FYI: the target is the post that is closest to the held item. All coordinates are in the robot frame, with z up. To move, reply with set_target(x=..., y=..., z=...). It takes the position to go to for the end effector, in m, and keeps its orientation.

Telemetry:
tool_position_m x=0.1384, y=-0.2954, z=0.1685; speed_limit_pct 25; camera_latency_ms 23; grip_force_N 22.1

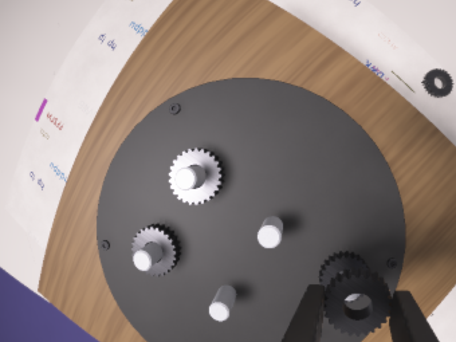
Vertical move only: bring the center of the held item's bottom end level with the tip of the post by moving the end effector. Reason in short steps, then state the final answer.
Now at x=0.1384, y=-0.2954, z=0.1685
Move by x=0.0000, y=0.0000, z=-0.0199
x: 0.1384 + 0.0000 = 0.1384
y: -0.2954 + 0.0000 = -0.2954
z: 0.1685 - 0.0199 = 0.1486
=> set_target(x=0.1384, y=-0.2954, z=0.1486)
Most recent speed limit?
25%
